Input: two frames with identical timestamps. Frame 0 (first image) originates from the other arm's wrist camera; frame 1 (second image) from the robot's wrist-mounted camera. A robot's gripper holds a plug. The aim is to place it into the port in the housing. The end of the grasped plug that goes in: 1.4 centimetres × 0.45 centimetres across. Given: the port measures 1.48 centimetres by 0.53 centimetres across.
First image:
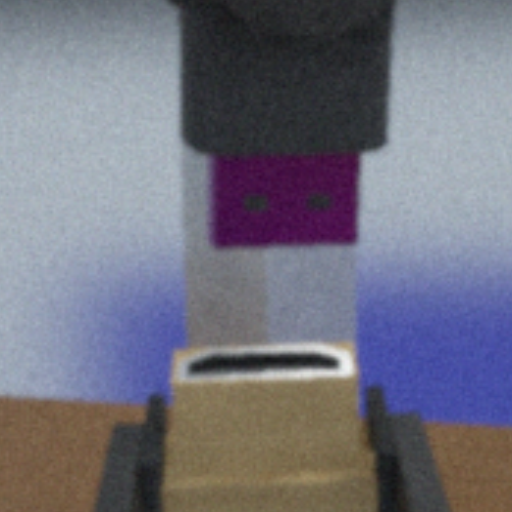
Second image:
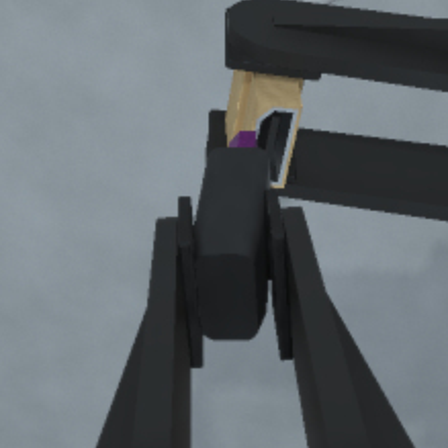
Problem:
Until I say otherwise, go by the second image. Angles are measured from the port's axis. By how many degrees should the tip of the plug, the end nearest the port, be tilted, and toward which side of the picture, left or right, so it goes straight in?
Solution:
6.9° to the left
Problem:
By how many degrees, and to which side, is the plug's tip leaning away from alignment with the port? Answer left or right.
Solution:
6.9 degrees, right
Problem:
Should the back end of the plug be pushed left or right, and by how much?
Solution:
Right, 6.9°
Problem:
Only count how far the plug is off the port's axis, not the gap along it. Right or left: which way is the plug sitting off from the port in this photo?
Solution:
left
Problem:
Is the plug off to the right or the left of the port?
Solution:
It's off to the left.
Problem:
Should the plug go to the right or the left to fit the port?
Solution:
It should go to the right.
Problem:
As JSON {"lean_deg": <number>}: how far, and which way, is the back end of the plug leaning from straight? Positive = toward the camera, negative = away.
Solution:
{"lean_deg": 5.1}
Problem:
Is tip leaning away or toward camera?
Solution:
away
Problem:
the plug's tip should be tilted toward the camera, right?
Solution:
yes
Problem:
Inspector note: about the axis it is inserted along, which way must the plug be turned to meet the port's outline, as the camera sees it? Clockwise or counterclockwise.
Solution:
clockwise
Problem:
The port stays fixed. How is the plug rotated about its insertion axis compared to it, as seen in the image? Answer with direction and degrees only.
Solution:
counterclockwise 12.6 degrees
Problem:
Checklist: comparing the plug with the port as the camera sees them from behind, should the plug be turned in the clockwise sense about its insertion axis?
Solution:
Yes
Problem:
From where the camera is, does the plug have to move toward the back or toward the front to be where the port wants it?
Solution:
back
